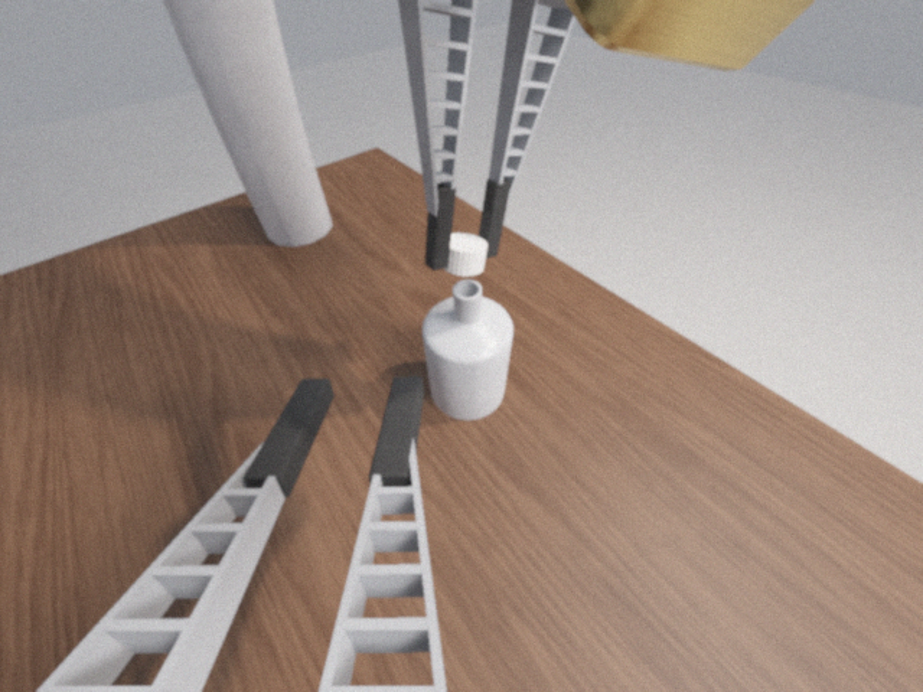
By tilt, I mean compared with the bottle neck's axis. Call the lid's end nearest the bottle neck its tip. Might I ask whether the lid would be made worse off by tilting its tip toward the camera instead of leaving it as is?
Yes
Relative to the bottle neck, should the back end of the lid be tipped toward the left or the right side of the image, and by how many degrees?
Toward the left side, 7 degrees
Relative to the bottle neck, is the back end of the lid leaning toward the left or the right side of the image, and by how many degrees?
Toward the right side, 7 degrees
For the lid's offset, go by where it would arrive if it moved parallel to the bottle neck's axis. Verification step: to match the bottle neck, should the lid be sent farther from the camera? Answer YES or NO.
YES
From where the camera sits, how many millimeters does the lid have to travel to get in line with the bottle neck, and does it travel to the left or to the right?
2.8 mm, to the right
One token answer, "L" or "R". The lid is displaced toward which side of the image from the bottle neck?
L
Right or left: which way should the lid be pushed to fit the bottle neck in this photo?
It should be pushed to the right.
